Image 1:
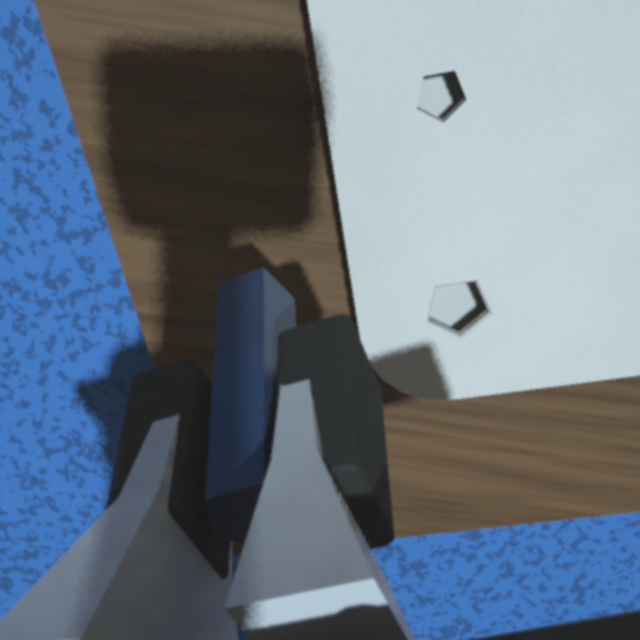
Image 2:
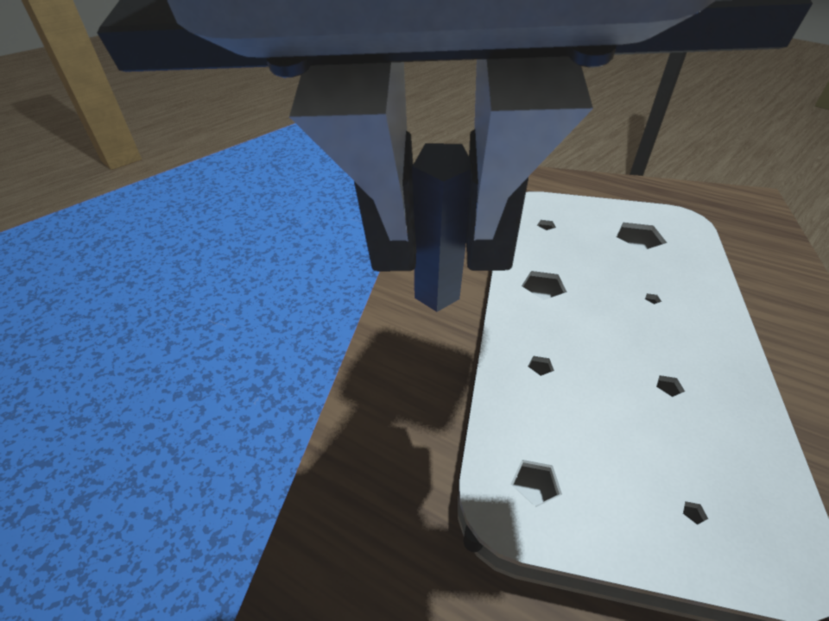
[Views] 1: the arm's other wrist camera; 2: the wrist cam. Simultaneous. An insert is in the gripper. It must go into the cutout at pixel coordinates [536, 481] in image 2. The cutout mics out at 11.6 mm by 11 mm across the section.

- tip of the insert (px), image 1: (254, 301)
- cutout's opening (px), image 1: (457, 309)
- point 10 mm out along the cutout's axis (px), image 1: (464, 334)
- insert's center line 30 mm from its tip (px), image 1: (252, 454)
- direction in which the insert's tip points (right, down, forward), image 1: [-0.03, -0.73, 0.69]
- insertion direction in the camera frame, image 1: [0.04, -0.60, 0.80]
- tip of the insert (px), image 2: (437, 292)
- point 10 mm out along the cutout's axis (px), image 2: (543, 462)
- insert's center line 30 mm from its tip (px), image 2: (441, 199)
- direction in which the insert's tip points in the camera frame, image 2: [0.01, 0.57, 0.82]
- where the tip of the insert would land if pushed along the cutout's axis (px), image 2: (434, 384)
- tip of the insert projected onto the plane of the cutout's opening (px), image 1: (271, 209)
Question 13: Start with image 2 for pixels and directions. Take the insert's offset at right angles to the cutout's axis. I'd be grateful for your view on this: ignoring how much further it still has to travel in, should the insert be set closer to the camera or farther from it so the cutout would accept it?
closer
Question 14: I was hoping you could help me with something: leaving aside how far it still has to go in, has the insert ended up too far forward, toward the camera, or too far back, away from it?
back
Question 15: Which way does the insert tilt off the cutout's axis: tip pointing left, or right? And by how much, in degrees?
left, 2.5 deg
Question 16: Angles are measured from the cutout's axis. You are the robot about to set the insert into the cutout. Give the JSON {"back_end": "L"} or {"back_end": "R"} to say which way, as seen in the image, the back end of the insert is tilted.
{"back_end": "R"}
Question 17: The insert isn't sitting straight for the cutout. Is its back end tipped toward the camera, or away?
Toward
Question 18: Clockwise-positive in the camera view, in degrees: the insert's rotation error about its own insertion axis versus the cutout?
-9.9°
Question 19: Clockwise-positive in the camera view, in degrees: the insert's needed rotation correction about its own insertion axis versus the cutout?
9.9°
